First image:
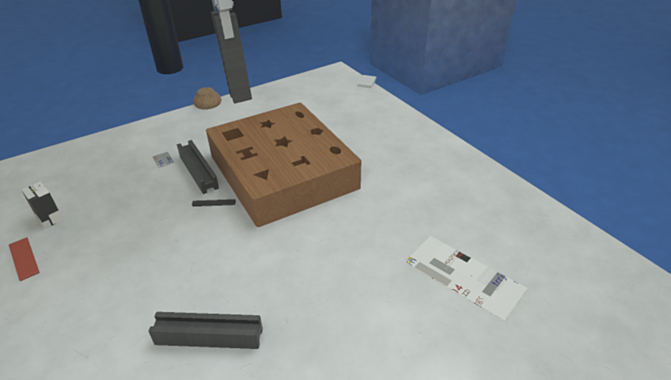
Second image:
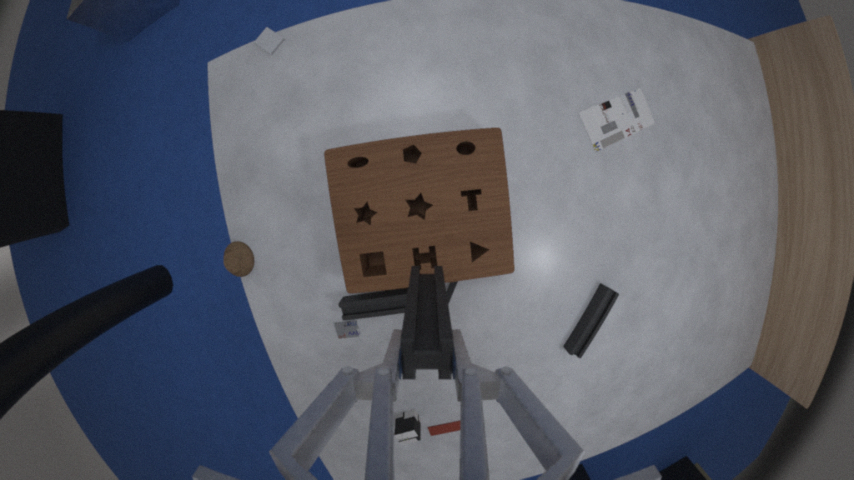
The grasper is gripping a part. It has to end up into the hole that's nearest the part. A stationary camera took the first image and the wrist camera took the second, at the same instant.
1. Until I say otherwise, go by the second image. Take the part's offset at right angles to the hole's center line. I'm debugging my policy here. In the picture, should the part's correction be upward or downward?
Downward
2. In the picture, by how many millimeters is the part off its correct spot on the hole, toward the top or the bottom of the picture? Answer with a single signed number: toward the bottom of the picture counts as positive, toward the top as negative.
-4 mm
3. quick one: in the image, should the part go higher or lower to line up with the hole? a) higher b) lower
b
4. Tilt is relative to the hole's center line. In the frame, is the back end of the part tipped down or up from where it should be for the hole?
down
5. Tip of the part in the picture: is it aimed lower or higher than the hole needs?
higher
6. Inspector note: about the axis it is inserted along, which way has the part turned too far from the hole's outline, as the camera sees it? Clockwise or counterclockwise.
clockwise
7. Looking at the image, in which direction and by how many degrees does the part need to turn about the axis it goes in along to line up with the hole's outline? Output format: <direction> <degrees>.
counterclockwise 7
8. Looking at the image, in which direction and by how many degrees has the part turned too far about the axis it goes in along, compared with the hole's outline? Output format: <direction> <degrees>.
clockwise 7
